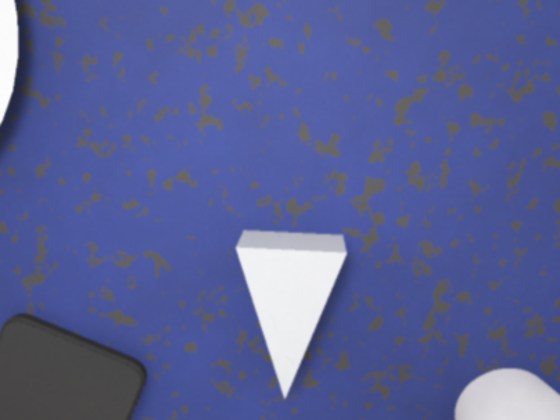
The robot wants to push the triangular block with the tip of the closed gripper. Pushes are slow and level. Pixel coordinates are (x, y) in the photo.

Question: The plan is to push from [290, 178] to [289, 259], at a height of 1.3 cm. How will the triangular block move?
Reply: It slides along with almost no turn.
